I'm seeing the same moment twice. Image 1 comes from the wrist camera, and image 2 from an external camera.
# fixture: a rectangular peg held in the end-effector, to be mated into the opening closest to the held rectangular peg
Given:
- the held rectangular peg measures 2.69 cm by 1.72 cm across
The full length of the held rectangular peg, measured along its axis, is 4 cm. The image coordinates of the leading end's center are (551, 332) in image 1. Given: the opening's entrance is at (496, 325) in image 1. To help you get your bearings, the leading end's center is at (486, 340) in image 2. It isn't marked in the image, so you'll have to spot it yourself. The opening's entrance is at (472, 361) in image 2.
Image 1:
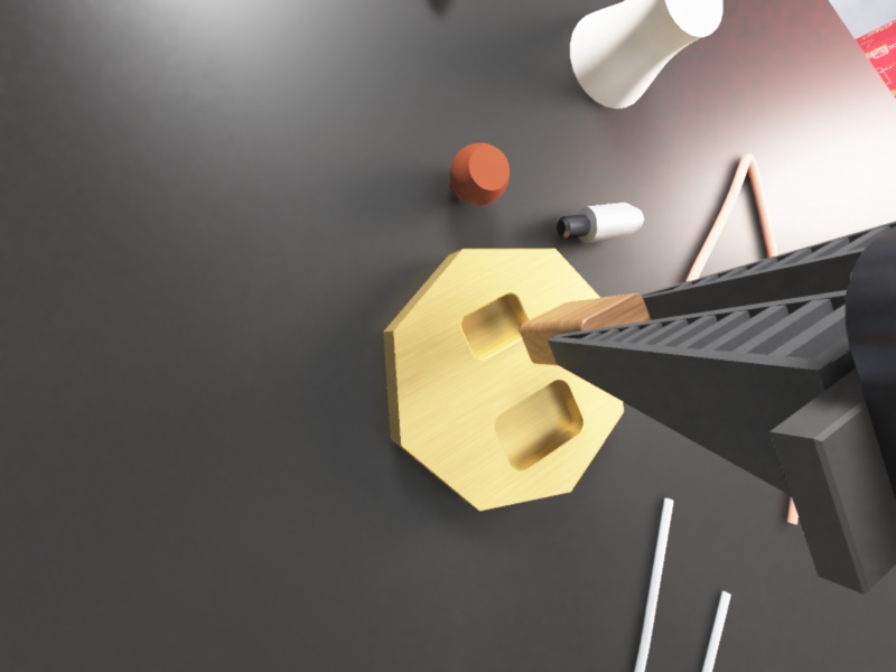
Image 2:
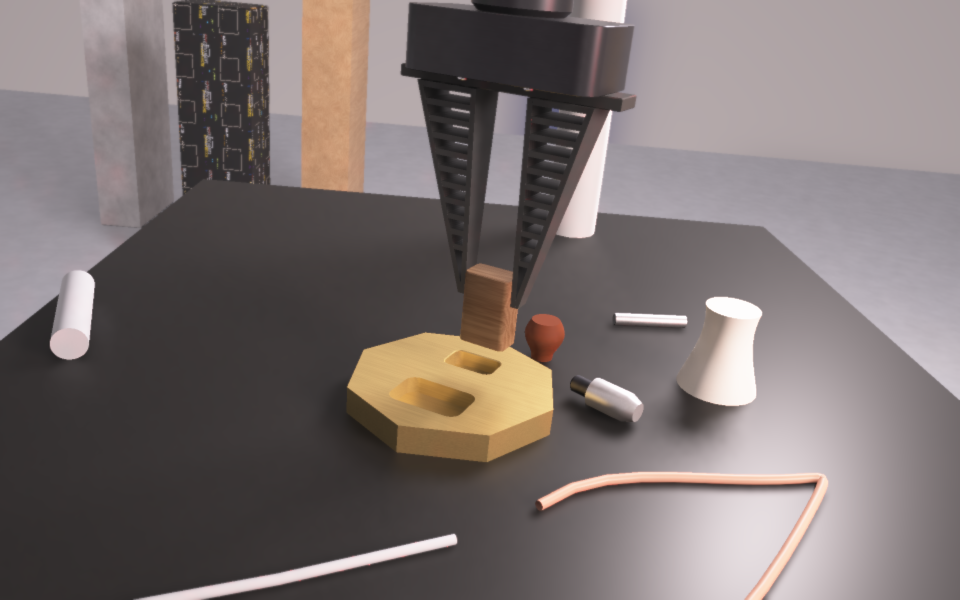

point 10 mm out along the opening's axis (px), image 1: (508, 325)
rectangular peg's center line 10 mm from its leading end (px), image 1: (566, 332)
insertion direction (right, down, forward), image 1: [-0.37, 0.01, 0.93]
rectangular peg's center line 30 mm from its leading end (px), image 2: (492, 289)
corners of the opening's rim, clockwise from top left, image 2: (442, 361), (457, 348), (503, 362), (488, 375)
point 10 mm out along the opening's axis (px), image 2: (474, 346)
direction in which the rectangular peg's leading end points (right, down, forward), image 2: [-0.09, 0.92, 0.38]
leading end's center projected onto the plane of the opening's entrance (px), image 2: (483, 373)
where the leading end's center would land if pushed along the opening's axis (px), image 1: (525, 333)
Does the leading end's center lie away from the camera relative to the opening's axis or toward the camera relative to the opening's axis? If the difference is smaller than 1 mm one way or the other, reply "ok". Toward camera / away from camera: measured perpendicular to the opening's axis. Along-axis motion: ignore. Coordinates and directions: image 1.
away
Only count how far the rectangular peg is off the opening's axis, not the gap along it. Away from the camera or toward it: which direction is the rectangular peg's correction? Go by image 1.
Toward the camera.
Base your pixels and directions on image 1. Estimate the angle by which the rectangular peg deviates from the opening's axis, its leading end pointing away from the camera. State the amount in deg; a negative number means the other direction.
0
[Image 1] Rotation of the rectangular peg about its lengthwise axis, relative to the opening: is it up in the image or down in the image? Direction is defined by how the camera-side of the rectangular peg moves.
up
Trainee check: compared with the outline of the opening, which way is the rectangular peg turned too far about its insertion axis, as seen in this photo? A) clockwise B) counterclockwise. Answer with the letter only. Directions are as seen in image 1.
A
